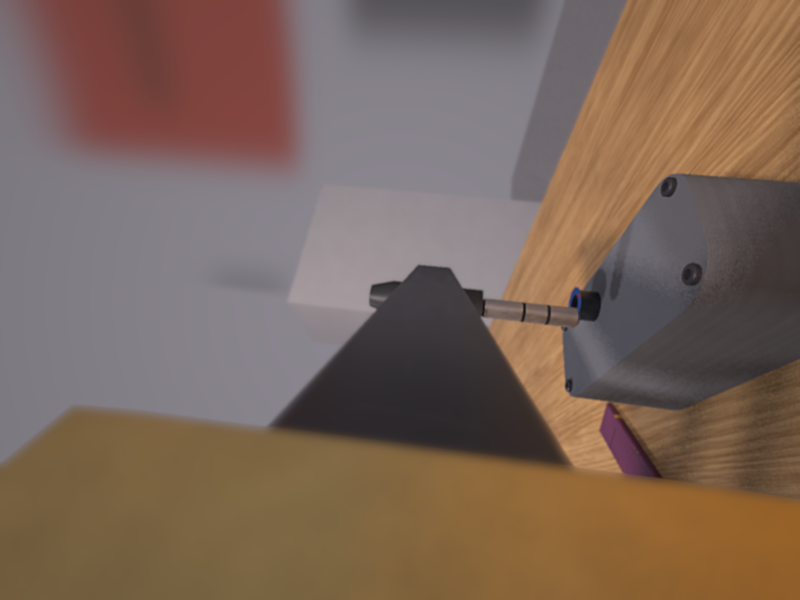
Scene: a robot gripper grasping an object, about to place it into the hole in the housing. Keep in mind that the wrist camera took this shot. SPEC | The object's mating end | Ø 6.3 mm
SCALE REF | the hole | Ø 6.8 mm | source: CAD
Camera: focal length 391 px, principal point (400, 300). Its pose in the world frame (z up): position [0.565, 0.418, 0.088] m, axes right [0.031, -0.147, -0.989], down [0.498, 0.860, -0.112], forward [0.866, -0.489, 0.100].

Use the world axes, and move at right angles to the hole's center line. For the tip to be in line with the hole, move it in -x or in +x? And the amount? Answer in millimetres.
+x, 7.7 mm

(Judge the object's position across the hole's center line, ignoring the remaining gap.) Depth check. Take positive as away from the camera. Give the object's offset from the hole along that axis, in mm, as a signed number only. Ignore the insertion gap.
-11.5

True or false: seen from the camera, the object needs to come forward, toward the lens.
False

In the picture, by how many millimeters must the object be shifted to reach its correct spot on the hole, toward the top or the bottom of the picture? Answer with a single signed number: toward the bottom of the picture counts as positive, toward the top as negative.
-4.4 mm

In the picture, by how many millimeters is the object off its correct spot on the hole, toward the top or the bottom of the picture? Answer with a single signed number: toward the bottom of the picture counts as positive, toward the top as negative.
+4.4 mm

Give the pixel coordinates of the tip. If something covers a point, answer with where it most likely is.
(577, 318)

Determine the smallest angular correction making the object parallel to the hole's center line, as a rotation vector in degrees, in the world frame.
[0, -1, 0]

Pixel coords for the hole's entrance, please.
(574, 304)

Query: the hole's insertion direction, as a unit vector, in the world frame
[0.00, 0.00, -1.00]

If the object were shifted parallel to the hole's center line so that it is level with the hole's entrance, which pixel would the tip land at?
(585, 319)

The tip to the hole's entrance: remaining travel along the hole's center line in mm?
2.4 mm

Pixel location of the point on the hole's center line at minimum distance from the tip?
(567, 303)

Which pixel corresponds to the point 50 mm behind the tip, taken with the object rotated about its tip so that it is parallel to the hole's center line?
(419, 300)

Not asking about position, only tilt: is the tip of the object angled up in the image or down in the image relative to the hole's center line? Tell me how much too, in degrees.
0 degrees

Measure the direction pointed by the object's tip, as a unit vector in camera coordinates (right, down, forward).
[0.99, 0.11, -0.11]

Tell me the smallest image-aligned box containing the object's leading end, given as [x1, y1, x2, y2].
[575, 311, 580, 325]
